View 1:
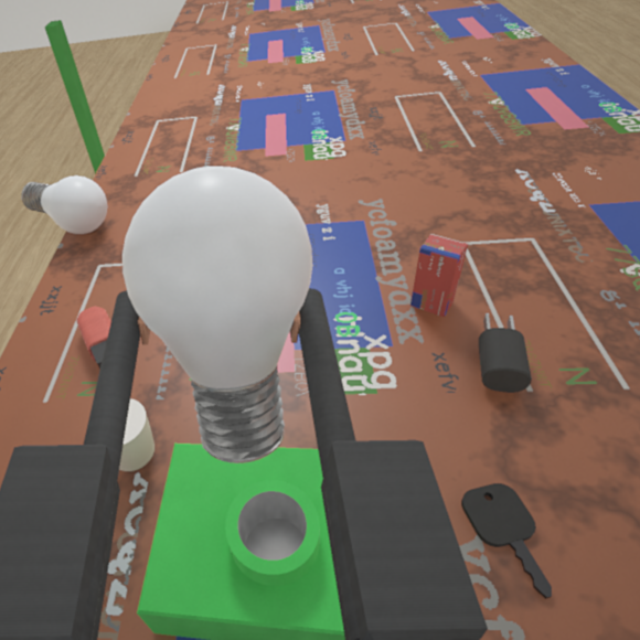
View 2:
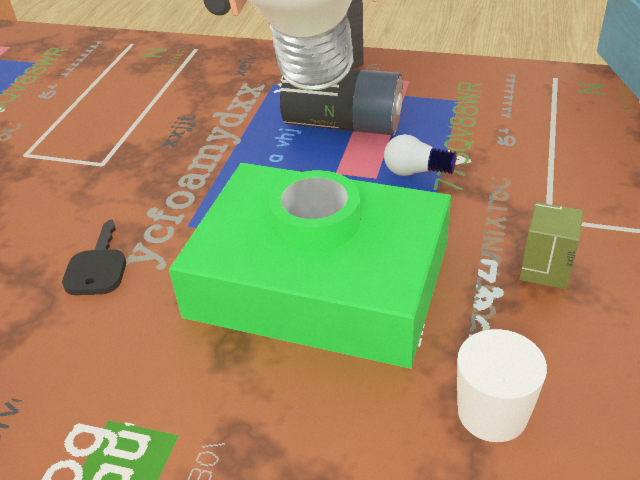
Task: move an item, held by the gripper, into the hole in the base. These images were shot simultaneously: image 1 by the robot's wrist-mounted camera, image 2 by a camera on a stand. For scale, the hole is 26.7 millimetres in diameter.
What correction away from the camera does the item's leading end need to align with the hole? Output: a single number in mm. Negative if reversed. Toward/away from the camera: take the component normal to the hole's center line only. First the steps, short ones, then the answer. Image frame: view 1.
View 1: leading end at [243, 436], hole at [271, 523]
View 2: leading end at [316, 63], hole at [314, 197]
Let g be the gap along the axis, d the offset away from view 1's camera, and s the offset to the right in view 1
s ≈ -4.3 mm
In view 1 it looks 25.3 mm out along the axis: 0.39 g + 0.92 d + 0.02 s = 25.3
In view 2 it looks 45.8 mm out along the axis: 0.78 g - 0.62 d + 0.08 s = 45.8
Solving: g = 60.7 mm, d = 1.9 mm
=> -1.9
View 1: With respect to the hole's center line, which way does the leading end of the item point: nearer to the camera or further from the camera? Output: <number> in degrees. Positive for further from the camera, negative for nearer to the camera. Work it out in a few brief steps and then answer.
If it were straight, the item would be seen about 32° from end-on
It's seen about 52° from end-on
Its back end leans 52 - 32 = 20° further from the camera, so its leading end points nearer to the camera
=> -20
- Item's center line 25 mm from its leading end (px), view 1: [232, 366]
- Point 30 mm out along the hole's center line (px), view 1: [266, 487]
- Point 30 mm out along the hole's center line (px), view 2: [309, 134]
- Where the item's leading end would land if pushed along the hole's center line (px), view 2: [324, 200]
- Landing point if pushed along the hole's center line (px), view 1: [260, 520]
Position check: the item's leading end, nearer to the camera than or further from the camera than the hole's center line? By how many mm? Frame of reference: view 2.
2.5 mm nearer
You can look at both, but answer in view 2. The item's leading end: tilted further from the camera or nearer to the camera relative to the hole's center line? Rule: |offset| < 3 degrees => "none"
Further
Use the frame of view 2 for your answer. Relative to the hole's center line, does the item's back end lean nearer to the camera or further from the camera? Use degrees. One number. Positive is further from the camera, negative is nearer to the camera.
-20
